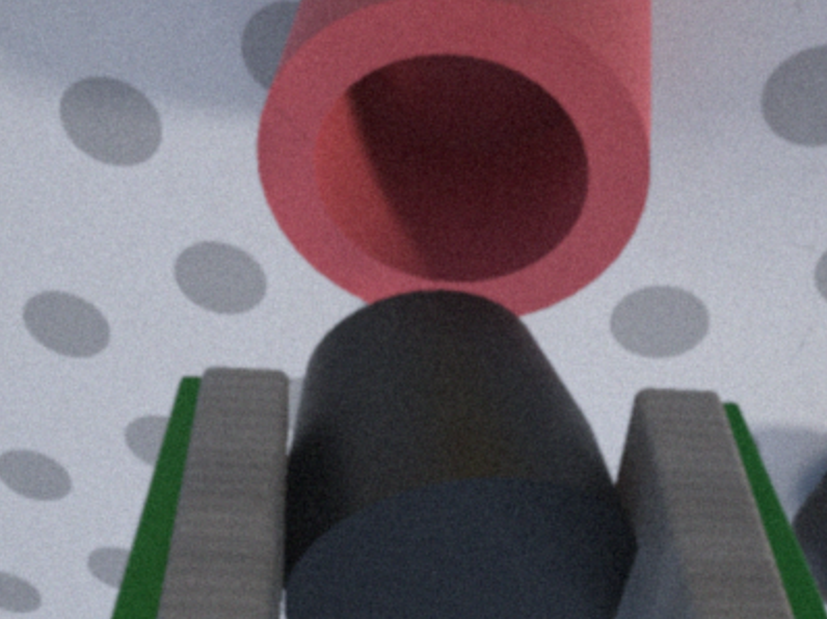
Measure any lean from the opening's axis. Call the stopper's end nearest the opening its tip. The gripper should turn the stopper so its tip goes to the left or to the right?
So the tip goes to the right.
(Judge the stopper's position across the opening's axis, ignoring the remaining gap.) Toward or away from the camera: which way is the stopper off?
Away from the camera
